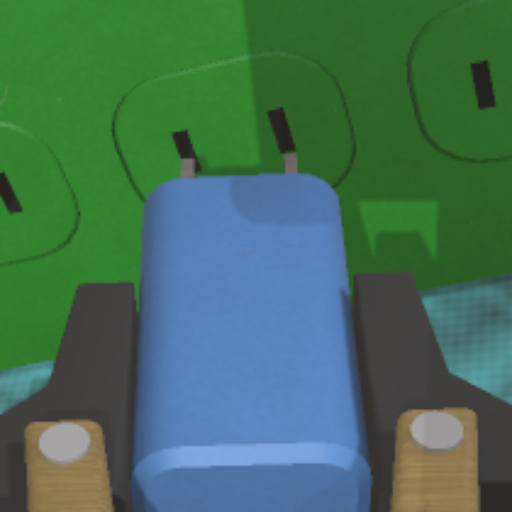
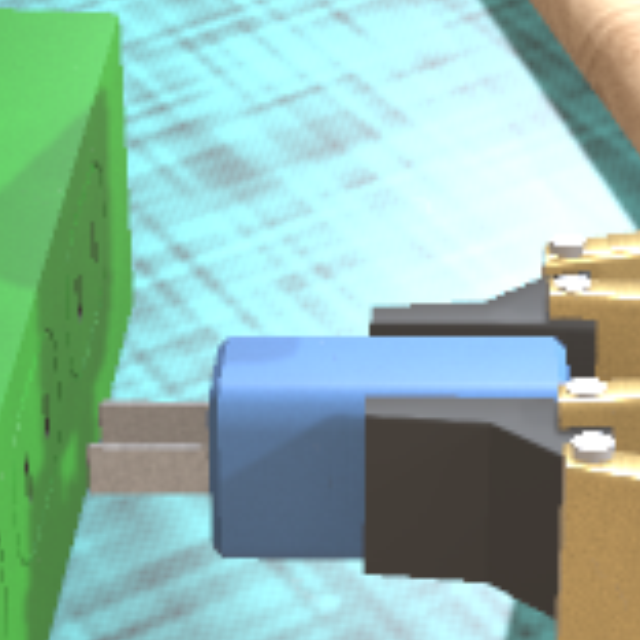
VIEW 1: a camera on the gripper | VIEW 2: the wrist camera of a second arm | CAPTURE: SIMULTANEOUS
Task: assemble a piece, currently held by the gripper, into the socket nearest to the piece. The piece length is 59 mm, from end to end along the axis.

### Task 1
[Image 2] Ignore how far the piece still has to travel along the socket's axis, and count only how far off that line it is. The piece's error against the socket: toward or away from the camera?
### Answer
Away
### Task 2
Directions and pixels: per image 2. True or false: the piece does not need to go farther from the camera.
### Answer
True
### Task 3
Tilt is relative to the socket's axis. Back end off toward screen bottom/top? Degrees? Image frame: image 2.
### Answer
Toward screen top, 3.4°
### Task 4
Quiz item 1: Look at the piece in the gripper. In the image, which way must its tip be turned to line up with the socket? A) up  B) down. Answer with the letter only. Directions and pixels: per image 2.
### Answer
A
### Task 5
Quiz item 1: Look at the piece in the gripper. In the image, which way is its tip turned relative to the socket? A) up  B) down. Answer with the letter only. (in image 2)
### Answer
B
